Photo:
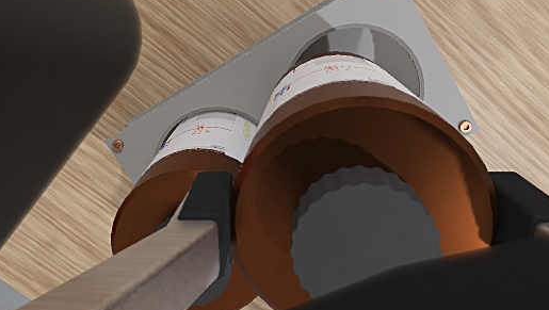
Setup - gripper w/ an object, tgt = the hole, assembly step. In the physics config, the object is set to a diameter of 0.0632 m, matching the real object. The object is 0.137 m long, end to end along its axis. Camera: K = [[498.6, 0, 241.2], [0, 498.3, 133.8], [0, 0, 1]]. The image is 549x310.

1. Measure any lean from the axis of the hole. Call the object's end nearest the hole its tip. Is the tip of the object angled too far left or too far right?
Too far right

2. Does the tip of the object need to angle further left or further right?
Further left

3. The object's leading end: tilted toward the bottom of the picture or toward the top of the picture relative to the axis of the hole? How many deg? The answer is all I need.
down, 2°

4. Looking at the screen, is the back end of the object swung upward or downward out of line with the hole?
upward

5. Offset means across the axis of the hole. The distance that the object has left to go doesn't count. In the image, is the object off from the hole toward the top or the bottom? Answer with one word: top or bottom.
bottom
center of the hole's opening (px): (353, 94)
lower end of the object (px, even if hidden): (333, 117)
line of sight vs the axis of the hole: 14°
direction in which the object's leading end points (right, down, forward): [0.13, -0.24, 0.96]
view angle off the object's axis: 12°

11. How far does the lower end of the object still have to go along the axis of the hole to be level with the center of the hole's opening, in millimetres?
Hard to tell when looking along the axis: about 0 to 27 mm. A side view would settle it.
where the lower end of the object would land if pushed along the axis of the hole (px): (329, 108)
